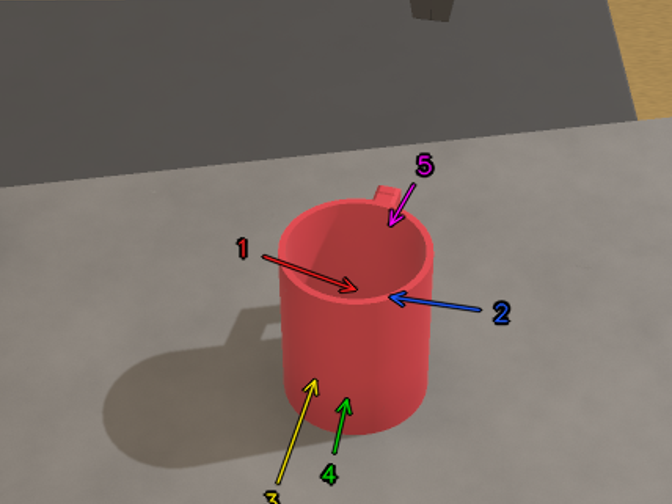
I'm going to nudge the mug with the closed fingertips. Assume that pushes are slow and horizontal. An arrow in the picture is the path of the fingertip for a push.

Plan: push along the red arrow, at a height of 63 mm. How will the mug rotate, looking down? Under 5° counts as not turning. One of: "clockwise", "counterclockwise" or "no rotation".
counterclockwise
